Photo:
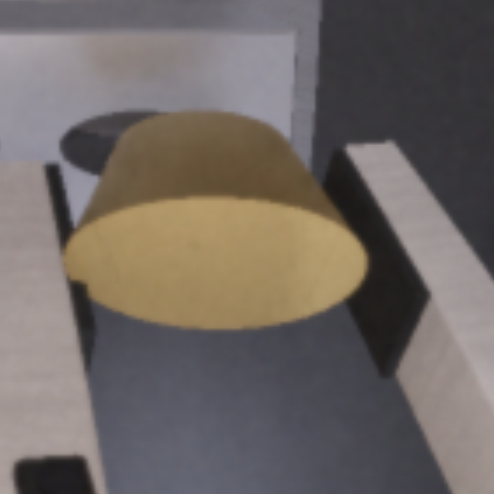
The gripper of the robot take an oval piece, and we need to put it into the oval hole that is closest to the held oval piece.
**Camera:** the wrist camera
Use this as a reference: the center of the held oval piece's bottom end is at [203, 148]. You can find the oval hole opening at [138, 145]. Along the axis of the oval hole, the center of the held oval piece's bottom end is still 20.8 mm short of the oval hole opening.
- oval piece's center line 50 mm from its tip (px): [208, 197]
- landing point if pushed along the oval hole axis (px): [184, 124]
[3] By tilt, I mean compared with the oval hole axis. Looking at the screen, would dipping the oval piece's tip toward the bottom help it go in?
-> No
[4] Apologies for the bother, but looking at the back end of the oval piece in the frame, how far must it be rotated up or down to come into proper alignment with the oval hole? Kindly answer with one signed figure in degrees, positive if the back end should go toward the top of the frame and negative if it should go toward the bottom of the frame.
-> -6°
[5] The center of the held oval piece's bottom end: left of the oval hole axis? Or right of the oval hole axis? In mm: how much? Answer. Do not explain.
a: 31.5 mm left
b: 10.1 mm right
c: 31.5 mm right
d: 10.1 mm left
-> b
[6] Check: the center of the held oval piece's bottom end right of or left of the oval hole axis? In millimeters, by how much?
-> right, 10.1 mm
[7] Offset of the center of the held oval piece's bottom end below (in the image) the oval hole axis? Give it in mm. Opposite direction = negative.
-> -4.8
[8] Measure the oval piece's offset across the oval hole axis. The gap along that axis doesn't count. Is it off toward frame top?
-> Yes
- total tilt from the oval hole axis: 13°
